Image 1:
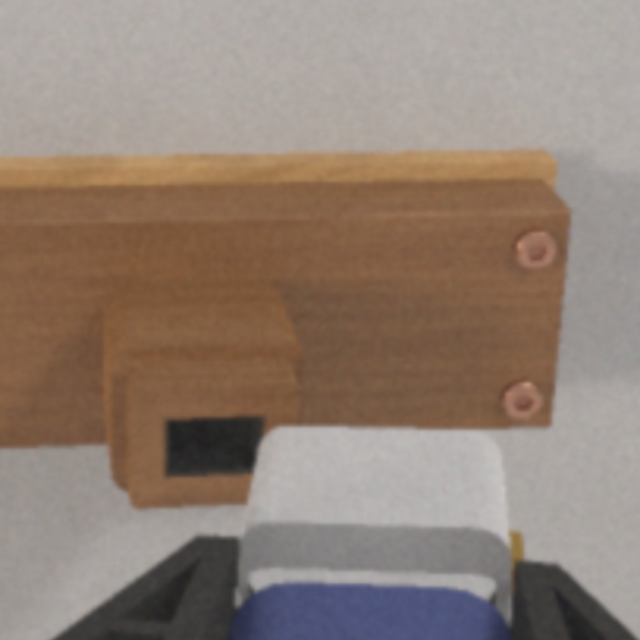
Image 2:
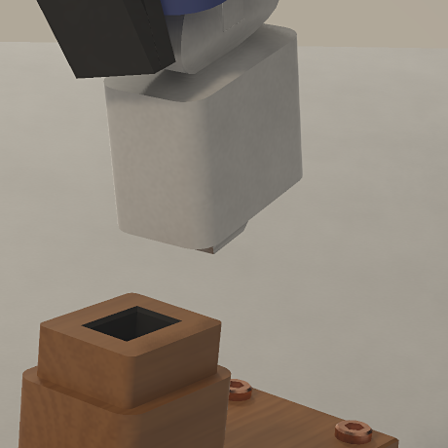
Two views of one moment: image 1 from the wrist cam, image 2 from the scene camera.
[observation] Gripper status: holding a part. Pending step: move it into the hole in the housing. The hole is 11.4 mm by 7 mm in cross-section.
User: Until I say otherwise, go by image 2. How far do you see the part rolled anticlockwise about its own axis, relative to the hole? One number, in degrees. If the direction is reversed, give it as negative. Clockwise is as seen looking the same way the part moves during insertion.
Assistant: 3

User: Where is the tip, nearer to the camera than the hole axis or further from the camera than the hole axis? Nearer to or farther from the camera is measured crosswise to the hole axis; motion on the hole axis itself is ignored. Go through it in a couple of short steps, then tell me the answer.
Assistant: Image 2: tip at [214, 238], hole at [132, 323]
Image 1: tip at [381, 465], hole at [214, 446]
Let g be the gap along the axis, d the offset away from image 2's camera, and s the offset to the right in image 2
s ≈ 10.8 mm
In image 2 it looks 13.2 mm out along the axis: 0.94 g + 0.34 d - 0.01 s = 13.2
In image 1 it looks 19.3 mm across the axis (right is positive): 0.92 d + 0.39 s = 19.3
Solving: g = 8.2 mm, d = 16.4 mm
So: Further

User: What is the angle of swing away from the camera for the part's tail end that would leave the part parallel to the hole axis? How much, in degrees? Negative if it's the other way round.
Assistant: 11

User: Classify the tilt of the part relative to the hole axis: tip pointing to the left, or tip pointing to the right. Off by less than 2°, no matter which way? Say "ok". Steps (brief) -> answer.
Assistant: Tip at [214, 238]
30 mm back along its center line: [201, 47]
If it were straight, that would be at [233, 36]
The difference has a component of 31.4 px to the left
At about 7.16 px/mm, that's 31.4 / 7.16 = 4.4 mm
Its tail end leans asin(4.4 / 30) = 8° that way, so its tip points to the right
So: Right
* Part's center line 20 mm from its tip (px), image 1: [376, 552]
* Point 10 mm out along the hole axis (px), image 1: [223, 486]
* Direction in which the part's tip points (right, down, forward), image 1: [0.10, -0.28, 0.95]
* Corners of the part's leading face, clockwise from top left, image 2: [185, 247], [215, 223], [243, 230], [213, 254]
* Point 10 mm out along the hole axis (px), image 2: [137, 255]
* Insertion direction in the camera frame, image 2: [-0.08, 0.94, 0.32]
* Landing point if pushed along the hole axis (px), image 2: [209, 291]
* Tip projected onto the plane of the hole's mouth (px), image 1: [367, 434]
